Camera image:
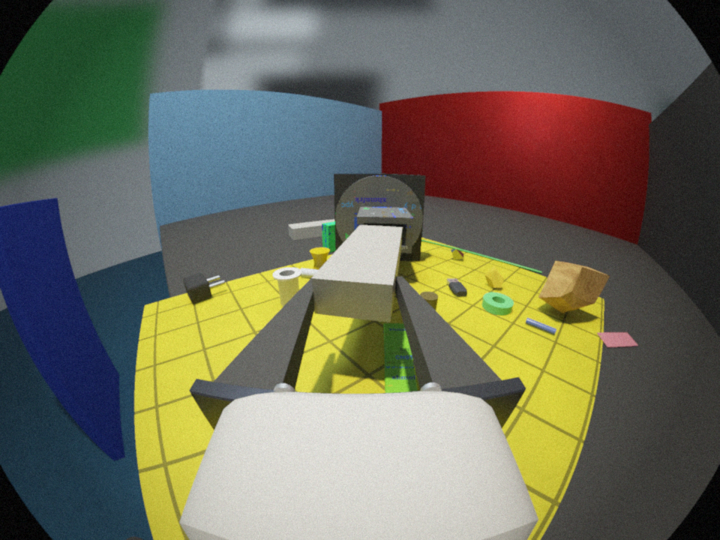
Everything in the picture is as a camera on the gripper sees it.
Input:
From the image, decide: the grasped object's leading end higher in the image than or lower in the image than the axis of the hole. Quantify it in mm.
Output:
Higher, 1.3 mm
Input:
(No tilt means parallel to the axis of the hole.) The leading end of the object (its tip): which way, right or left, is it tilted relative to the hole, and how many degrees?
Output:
Right, 8.0°
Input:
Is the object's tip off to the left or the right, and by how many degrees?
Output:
The right, 8.0°
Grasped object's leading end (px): [380, 236]
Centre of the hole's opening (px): [384, 235]
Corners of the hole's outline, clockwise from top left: [363, 223], [406, 224], [405, 246], [363, 245]
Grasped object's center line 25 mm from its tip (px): [377, 244]
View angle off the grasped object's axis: 15.9°
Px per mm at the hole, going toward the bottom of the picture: 1.0
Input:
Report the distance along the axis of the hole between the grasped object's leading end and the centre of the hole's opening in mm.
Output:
Unclear from nearly end-on: about 0 to 21 mm. A look from the side would help.
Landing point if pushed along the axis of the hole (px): [380, 233]
